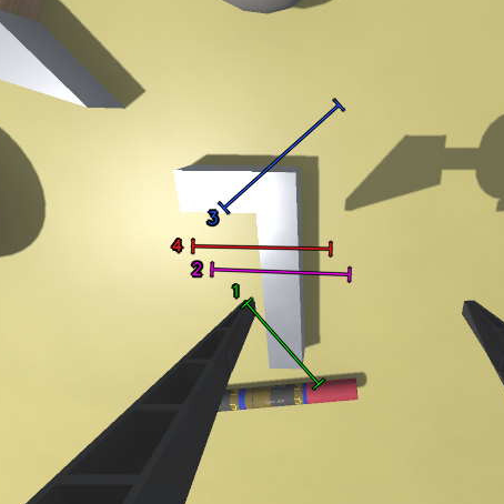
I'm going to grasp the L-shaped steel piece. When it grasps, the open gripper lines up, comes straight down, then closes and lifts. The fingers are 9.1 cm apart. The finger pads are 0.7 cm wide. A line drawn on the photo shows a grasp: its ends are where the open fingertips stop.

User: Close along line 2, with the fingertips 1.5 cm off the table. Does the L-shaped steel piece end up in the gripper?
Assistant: Yes.
